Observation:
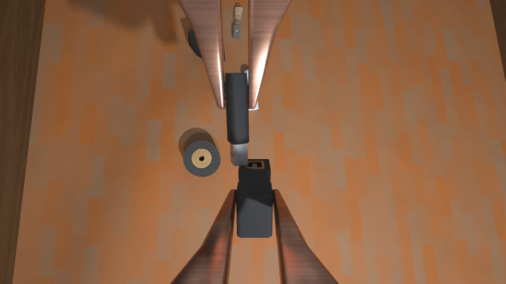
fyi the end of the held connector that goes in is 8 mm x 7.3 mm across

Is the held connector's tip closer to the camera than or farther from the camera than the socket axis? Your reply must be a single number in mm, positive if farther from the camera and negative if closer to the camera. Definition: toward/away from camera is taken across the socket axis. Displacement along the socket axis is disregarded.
1.5
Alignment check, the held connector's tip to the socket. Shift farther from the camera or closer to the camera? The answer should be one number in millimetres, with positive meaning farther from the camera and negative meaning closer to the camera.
-1.5
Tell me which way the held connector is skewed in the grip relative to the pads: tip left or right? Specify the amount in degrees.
Right, 1 deg
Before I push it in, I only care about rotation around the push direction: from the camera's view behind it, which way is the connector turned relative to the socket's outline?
Counterclockwise
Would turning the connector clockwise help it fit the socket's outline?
Yes.
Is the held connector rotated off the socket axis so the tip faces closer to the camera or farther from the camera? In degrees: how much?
Closer, 1 deg
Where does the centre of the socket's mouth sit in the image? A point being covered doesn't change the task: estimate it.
[254, 164]
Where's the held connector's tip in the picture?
[238, 163]
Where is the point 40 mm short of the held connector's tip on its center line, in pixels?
[236, 85]
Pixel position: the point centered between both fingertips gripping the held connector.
[236, 108]
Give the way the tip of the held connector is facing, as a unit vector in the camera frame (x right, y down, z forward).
[0.01, 0.96, 0.29]
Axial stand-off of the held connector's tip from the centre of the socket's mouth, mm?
0.2 mm
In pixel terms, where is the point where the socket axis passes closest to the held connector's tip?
[254, 164]
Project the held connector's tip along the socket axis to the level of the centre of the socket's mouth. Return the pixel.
[238, 163]
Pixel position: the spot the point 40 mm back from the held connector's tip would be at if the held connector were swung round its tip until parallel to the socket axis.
[237, 85]
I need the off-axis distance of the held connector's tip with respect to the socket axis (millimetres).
8.3 mm
